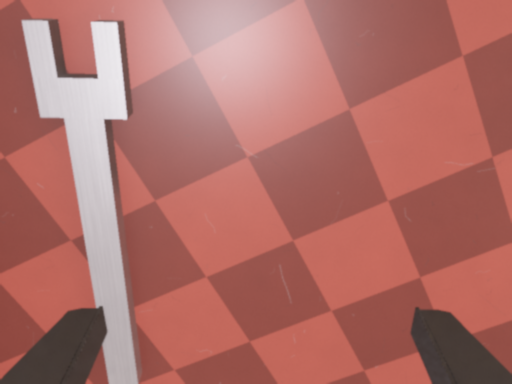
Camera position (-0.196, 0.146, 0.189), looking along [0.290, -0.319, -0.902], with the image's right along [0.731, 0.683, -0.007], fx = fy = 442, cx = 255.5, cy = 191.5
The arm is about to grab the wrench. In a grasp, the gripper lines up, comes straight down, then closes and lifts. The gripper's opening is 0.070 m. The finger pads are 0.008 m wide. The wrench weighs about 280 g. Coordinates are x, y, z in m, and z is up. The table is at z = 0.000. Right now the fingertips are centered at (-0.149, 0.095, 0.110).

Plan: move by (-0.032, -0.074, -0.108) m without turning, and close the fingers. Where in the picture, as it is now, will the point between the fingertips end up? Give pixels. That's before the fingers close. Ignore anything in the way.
(104, 215)

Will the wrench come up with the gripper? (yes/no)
yes
